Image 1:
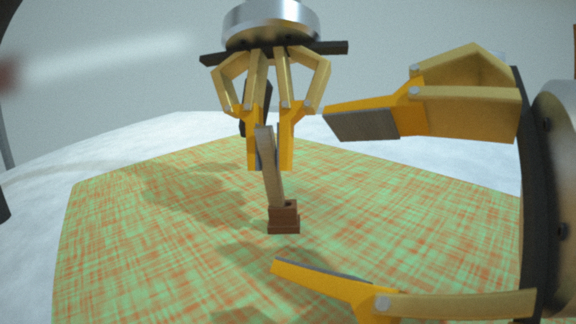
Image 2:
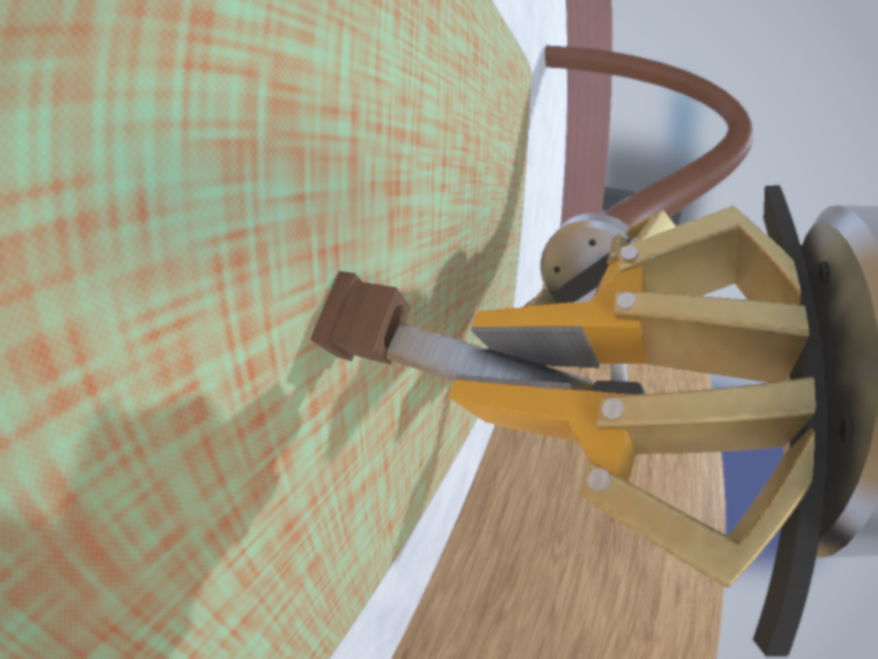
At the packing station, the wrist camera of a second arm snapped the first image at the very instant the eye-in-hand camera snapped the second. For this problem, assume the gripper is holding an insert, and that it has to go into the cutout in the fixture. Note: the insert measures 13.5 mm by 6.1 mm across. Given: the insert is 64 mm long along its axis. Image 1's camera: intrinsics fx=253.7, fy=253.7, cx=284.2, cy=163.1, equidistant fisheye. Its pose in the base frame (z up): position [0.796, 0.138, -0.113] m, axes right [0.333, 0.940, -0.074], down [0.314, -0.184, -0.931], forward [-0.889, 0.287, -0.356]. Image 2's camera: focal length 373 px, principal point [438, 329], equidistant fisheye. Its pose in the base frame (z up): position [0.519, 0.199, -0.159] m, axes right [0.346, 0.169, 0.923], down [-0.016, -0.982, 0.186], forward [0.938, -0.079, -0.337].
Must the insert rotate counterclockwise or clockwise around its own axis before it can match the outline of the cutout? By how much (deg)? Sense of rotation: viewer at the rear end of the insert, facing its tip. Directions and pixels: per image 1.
6° counterclockwise
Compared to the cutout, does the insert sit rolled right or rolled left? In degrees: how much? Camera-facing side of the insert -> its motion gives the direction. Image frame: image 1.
6° left
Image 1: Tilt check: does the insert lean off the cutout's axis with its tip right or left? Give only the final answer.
right
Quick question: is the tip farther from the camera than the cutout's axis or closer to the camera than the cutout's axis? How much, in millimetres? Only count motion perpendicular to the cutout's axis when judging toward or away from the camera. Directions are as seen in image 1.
2.3 mm closer
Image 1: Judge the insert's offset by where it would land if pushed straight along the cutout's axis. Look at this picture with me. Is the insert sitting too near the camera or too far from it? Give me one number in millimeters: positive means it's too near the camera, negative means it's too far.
+2.3 mm
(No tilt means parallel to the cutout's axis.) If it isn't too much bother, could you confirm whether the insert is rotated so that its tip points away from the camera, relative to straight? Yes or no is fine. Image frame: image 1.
Yes
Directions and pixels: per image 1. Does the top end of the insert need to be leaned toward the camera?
No
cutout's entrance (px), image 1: [282, 203]
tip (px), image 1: [277, 204]
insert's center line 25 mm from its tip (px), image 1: [272, 177]
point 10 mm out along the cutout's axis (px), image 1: [281, 192]
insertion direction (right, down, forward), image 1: [0.07, 0.93, 0.36]
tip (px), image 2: [395, 341]
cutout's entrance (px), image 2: [394, 327]
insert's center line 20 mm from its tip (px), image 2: [452, 359]
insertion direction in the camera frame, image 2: [-0.92, -0.19, 0.34]
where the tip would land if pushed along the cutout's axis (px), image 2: [393, 340]
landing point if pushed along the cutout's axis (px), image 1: [277, 205]
